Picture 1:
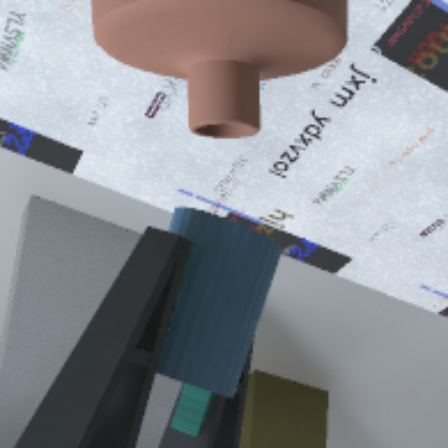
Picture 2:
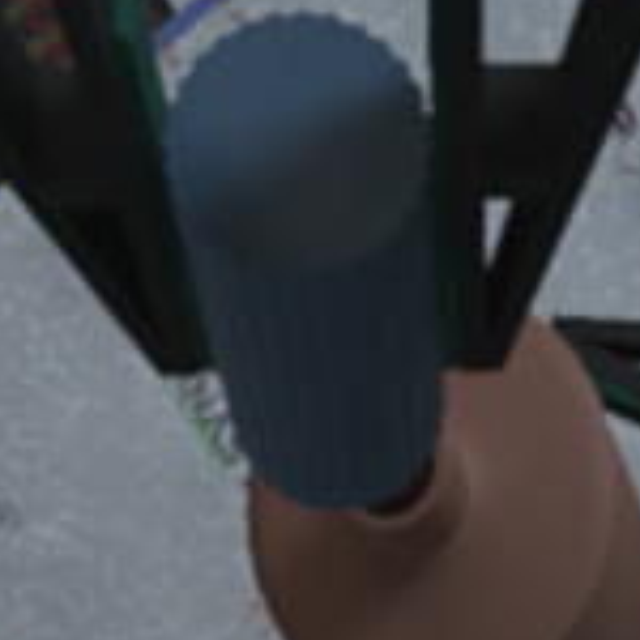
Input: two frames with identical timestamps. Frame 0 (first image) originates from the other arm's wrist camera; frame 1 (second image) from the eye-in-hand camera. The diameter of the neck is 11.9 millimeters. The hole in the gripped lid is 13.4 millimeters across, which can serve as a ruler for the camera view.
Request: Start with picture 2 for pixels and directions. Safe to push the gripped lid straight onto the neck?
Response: Not yet. Swing the gripped lid's back end 12° left and 16° down in the image, pivoting on its leading end. Then push it straight on.
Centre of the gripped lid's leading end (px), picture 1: x=229, y=229
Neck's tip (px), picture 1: x=225, y=131
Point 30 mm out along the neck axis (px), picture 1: x=230, y=316
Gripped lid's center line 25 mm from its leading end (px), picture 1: x=183, y=370
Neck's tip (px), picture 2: x=388, y=463
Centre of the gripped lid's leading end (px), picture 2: x=337, y=406
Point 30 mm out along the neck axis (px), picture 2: x=277, y=332
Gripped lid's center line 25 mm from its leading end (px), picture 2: x=300, y=162
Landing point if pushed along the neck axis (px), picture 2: x=389, y=467
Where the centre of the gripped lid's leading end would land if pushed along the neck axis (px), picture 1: x=226, y=130
